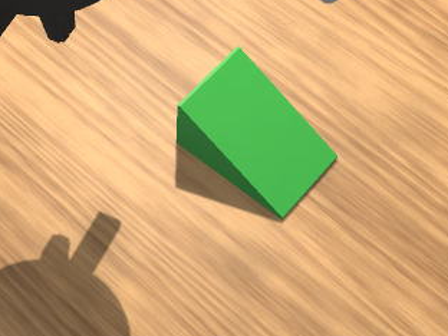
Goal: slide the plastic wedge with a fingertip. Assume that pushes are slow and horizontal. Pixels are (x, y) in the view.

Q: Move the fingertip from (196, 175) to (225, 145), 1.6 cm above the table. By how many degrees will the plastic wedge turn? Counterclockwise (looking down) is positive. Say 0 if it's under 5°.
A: 0
